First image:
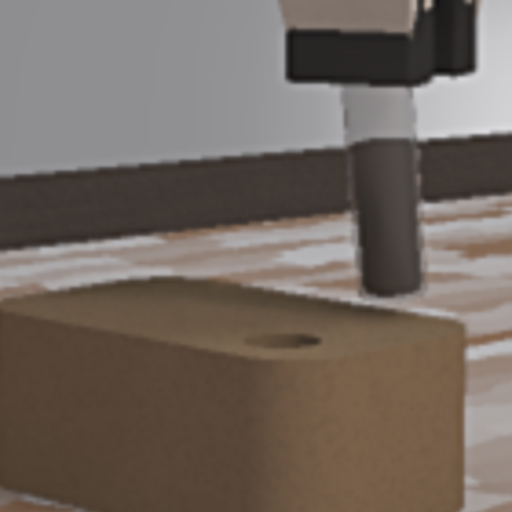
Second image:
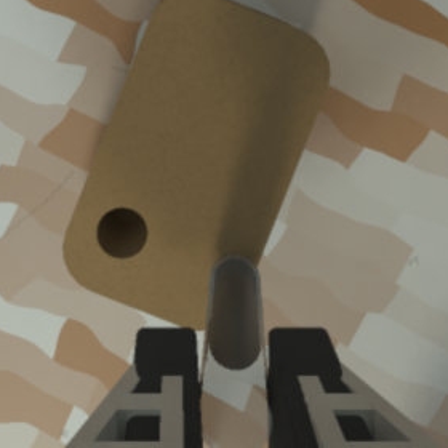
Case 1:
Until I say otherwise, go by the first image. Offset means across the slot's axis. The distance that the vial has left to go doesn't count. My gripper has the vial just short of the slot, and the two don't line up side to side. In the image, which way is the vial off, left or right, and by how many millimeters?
Right, 16.3 mm
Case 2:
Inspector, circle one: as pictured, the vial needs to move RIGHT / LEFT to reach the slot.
Left
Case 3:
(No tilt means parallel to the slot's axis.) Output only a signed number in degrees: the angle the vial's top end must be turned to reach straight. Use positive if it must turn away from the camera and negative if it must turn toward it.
5
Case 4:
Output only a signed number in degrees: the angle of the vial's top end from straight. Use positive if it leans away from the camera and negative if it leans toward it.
-5
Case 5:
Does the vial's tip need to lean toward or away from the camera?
It needs to lean toward the camera.
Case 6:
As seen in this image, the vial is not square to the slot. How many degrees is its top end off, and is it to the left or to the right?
5 degrees, to the left
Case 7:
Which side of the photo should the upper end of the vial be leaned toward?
The right.
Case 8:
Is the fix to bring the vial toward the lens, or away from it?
Toward the lens, 20.0 mm.
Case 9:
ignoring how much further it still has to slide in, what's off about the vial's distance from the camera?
it's too far
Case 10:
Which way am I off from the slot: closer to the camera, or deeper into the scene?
Deeper into the scene.
